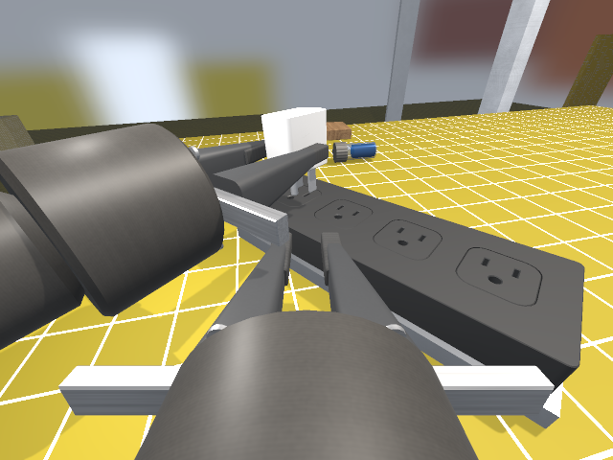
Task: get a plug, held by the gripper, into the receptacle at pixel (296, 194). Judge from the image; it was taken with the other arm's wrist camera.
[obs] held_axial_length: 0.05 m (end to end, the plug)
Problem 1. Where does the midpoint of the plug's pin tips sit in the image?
[300, 191]

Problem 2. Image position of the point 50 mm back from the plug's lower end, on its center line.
[294, 112]

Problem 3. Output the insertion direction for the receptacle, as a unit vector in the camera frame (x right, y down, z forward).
[0.03, 0.83, 0.55]

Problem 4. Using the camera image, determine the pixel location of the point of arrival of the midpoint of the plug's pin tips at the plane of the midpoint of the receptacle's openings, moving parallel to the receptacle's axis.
[301, 205]

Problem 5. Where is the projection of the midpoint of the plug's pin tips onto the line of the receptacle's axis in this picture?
[295, 181]

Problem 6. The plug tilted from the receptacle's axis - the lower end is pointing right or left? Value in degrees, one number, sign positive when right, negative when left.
2

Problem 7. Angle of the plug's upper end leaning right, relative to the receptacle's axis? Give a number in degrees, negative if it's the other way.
-2

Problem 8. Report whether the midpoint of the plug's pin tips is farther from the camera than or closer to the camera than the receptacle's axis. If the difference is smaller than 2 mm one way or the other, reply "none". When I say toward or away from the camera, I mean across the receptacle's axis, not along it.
Closer

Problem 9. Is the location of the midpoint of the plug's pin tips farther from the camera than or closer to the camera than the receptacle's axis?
Closer

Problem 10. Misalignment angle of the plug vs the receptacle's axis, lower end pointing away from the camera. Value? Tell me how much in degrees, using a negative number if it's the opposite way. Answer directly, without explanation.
-2

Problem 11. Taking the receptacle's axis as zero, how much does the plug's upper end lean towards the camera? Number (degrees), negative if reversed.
-2

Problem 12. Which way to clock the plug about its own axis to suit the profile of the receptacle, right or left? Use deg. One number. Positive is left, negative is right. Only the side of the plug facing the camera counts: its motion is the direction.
0

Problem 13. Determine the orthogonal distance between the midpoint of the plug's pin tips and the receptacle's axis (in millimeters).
18 mm
